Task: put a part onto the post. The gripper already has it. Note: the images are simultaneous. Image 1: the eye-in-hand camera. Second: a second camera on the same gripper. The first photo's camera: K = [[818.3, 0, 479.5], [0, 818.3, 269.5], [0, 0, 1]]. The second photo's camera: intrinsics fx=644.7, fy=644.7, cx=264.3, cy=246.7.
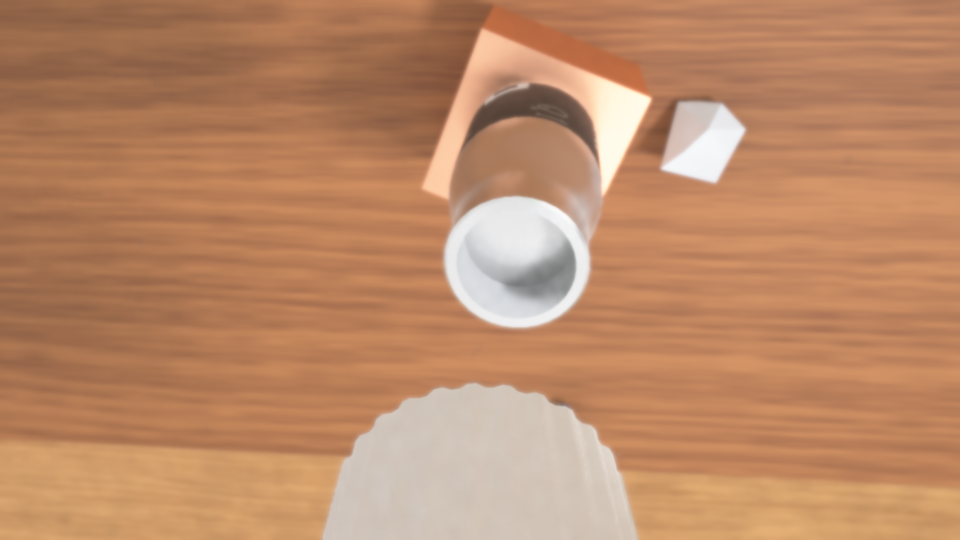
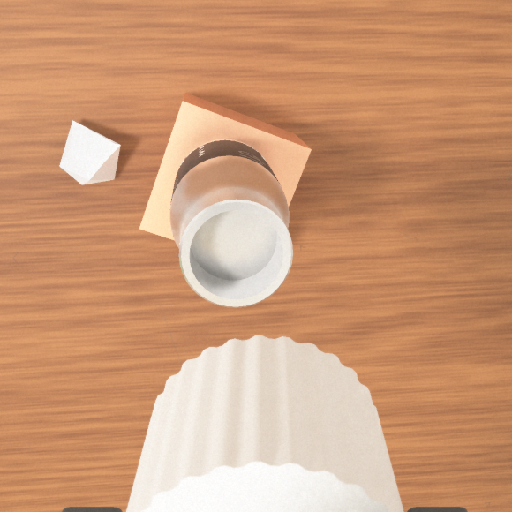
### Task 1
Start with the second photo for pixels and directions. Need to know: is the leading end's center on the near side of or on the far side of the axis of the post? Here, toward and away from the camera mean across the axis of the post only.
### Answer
Far side
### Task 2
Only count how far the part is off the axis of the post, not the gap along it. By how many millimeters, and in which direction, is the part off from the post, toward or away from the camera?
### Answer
5 mm away from the camera
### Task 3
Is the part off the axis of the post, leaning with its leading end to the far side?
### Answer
No
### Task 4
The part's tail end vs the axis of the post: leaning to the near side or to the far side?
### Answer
Far side
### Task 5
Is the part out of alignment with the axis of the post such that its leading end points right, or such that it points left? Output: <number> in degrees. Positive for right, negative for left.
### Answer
+6
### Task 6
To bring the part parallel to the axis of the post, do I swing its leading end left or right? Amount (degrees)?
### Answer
6° left
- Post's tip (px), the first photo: [516, 266]
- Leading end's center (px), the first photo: [480, 510]
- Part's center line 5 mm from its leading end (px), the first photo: [480, 533]
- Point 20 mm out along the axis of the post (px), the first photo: [510, 305]
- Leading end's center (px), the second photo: [264, 435]
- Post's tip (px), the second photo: [236, 255]
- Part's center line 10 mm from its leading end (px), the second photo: [264, 474]
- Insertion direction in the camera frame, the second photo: [-0.10, -0.30, 0.95]
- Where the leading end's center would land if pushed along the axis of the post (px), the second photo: [237, 270]
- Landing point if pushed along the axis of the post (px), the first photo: [516, 248]
